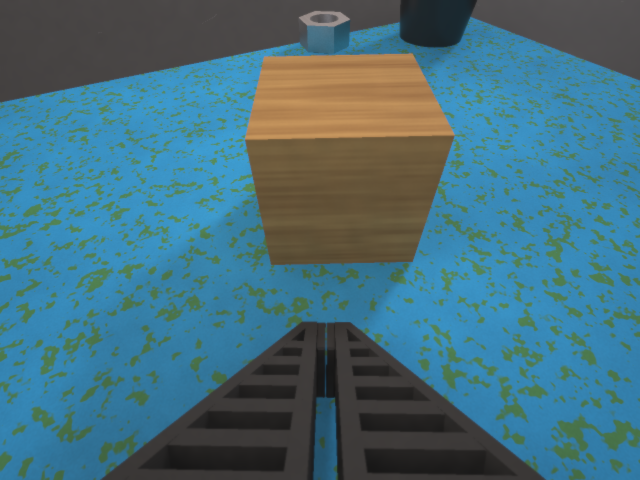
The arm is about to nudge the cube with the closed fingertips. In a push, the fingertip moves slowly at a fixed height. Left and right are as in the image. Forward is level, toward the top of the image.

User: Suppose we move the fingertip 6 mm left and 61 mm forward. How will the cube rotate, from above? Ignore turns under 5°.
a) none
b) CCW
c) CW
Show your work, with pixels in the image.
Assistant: The push goes from (326, 344) to (310, 207).
In the image, it goes mostly up.
The center of mass is at (340, 161). Projected to the push's height, it's at (338, 194).
The push's line passes left of the center of mass.
Pushing up, left of the center of mass, turns it clockwise.
Answer: c
